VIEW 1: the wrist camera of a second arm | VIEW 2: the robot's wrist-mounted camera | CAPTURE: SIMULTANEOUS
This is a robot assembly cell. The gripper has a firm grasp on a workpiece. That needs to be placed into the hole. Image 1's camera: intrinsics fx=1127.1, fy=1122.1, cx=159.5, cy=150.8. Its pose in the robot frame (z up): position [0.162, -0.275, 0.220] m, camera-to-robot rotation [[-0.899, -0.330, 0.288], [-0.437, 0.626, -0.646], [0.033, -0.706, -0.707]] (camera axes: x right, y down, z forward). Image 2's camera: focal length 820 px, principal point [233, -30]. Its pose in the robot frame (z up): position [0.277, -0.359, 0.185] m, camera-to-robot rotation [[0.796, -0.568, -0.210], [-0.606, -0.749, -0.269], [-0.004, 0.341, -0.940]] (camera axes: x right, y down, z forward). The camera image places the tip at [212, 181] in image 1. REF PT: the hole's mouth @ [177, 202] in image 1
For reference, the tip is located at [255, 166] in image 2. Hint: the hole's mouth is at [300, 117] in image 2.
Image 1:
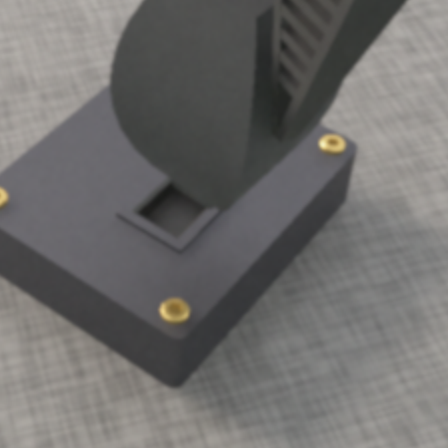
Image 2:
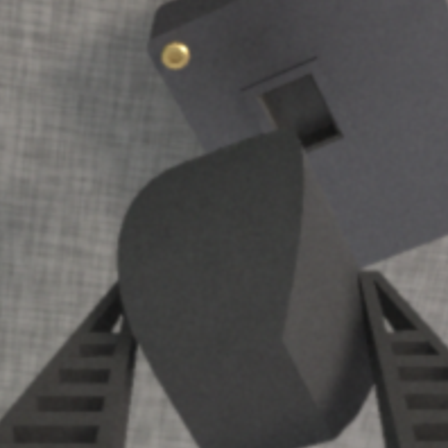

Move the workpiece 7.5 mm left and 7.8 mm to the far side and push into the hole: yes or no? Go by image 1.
No. Tilt the workpiece's rear end 2 degrees left, pivoting on its tip. Twist it 3 degrees counterclockwise, as seen from its rear end. Then make that move, and push it straight in.
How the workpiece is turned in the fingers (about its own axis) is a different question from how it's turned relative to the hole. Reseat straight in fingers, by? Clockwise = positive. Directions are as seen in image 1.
+23°
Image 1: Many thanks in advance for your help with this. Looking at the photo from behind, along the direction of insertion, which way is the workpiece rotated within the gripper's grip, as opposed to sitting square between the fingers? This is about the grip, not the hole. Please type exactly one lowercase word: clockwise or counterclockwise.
counterclockwise
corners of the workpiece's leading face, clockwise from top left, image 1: [175, 187], [214, 153], [248, 175], [210, 210]
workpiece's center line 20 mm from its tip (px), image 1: [222, 118]
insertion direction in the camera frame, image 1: [-0.03, 0.71, 0.71]
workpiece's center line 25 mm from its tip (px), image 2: [252, 246]
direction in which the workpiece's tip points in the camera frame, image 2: [0.05, -0.36, 0.93]
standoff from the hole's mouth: 16.3 mm
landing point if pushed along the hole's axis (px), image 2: [253, 126]
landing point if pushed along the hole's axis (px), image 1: [207, 229]
